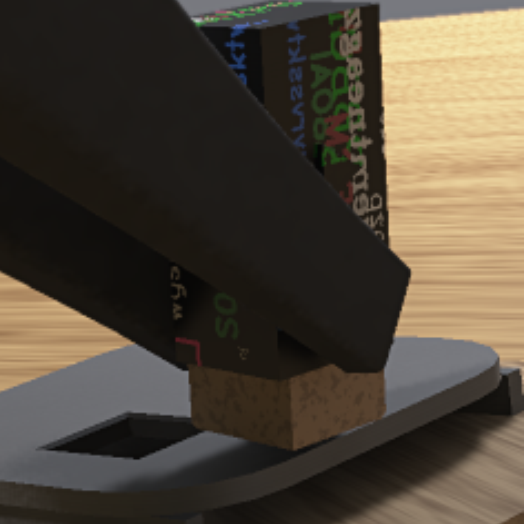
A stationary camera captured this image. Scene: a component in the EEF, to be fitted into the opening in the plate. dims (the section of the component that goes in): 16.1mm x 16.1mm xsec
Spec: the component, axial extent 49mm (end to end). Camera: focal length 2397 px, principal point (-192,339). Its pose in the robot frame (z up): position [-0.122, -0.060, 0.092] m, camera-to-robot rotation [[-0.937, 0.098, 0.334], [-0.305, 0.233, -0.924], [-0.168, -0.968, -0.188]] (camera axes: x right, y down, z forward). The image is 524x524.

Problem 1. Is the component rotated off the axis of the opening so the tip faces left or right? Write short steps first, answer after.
Tip at (288,423)
30 mm back along its center line: (275,177)
If it were straight, that would be at (255,177)
The difference has a component of 19.5 px right
At about 8.72 px/mm, that's 19.5 / 8.72 = 2.2 mm
Its upper end leans asin(2.2 / 30) = 4° that way, so its tip points left
So: left

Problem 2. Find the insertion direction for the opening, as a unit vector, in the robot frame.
[0.00, 0.00, -1.00]

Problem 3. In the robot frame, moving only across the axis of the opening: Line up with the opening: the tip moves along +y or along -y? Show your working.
Move right ≈ -18.9 mm, along [-0.98, -0.18, 0.00]
Move to the far side ≈ 14.1 mm, along [0.18, -0.98, 0.00]
y: -18.9 × -0.18 + 14.1 × -0.98 = -10.4 mm
So: -y

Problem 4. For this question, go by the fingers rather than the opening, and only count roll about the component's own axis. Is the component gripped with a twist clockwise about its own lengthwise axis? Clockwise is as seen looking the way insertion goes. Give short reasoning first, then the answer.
Across its tip, its midline runs from (241,413) to (338,434)
Square in the fingers, that would run from (237,415) to (342,432)
So it's rolled about 5° clockwise
So: yes

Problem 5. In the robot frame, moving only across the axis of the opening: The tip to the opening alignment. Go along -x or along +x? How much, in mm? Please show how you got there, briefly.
Move right ≈ -18.9 mm, along [-0.98, -0.18, 0.00]
Move to the far side ≈ 14.1 mm, along [0.18, -0.98, 0.00]
x: -18.9 × -0.98 + 14.1 × 0.18 = 21.1 mm
So: 21.1 mm +x

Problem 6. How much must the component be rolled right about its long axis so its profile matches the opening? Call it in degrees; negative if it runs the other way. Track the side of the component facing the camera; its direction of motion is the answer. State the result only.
4

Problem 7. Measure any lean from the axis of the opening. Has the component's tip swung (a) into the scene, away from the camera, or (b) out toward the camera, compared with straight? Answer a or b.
a

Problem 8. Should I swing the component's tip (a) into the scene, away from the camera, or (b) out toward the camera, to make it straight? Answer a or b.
b

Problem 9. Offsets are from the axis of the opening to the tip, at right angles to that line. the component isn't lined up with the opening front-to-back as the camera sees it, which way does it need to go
back, away from the camera
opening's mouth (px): (132,434)
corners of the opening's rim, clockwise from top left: (41,448), (127,413), (224,421), (138,457)
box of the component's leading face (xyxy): [196, 398, 381, 450]
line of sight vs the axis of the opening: 76°
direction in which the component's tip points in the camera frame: [0.10, 0.97, 0.24]
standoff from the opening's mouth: 2.4 mm
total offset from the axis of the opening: 23.6 mm
